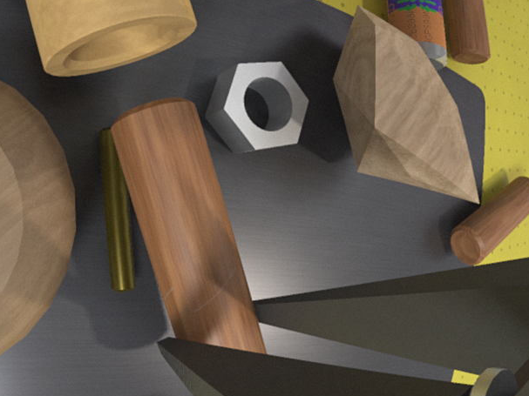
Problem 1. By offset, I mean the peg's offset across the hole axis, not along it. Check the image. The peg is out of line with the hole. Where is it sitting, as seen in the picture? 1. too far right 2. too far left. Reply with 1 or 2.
1
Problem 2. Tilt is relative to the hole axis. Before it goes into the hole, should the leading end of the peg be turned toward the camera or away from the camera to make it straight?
toward
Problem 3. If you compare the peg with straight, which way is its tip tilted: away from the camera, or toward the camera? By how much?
Away from the camera, 7 degrees
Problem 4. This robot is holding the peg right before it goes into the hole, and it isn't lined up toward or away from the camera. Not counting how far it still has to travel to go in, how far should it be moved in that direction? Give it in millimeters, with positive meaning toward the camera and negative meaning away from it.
+8.1 mm
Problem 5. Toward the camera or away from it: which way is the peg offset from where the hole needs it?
Away
